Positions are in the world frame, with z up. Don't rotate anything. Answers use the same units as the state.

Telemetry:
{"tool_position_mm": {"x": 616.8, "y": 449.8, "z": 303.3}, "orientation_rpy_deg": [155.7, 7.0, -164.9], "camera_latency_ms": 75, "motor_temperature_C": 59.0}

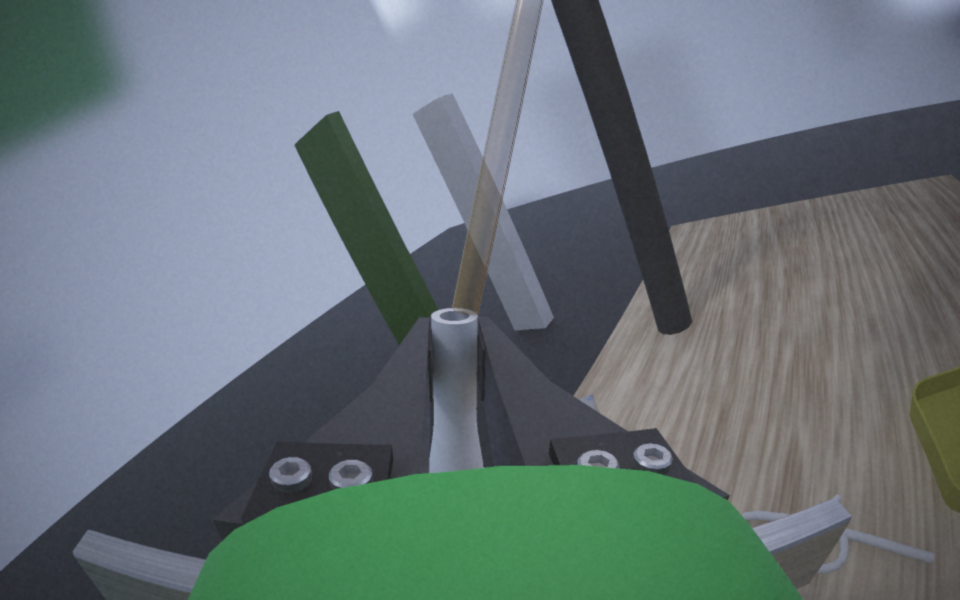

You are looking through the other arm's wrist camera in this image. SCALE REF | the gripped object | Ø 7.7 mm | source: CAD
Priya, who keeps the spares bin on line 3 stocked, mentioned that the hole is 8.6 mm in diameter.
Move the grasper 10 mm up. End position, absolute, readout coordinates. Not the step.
{"x": 616.8, "y": 449.8, "z": 313.3}
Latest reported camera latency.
75 ms
